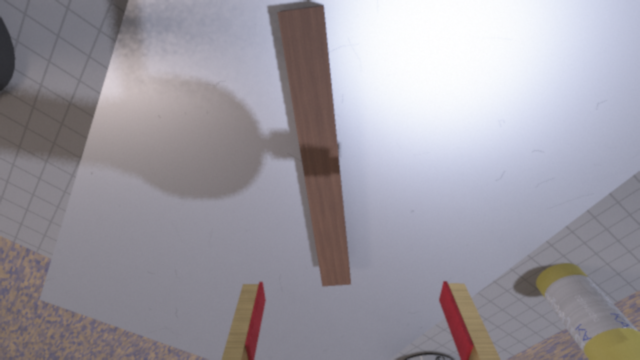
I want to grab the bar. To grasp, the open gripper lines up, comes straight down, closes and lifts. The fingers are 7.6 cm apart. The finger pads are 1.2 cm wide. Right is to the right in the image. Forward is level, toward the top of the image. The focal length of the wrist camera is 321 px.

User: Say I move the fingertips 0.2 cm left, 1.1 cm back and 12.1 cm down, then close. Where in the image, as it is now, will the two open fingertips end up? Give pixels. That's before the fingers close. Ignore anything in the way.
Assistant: (289, 176) and (387, 175)

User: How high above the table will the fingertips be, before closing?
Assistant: 1.1 cm

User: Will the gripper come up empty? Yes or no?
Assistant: No

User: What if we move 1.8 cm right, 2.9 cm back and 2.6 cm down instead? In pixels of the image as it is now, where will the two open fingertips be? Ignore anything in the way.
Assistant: (309, 290) and (449, 290)

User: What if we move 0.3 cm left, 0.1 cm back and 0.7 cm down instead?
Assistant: (261, 278) and (429, 278)

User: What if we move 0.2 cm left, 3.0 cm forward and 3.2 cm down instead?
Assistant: (264, 193) and (426, 191)
